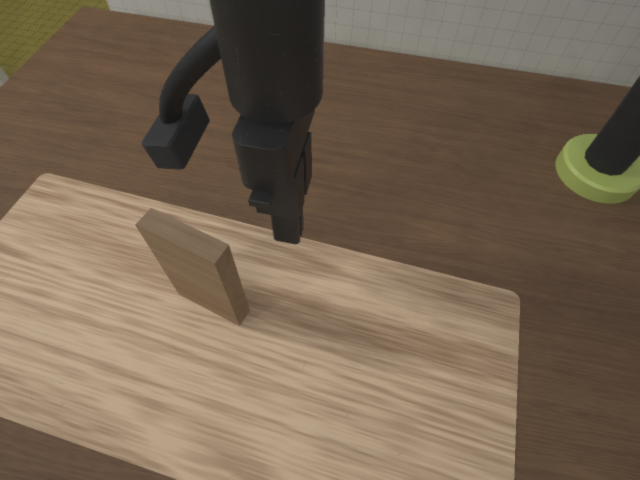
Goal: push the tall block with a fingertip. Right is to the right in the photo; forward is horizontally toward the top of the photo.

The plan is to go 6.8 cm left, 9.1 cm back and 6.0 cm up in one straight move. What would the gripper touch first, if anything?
The tall block
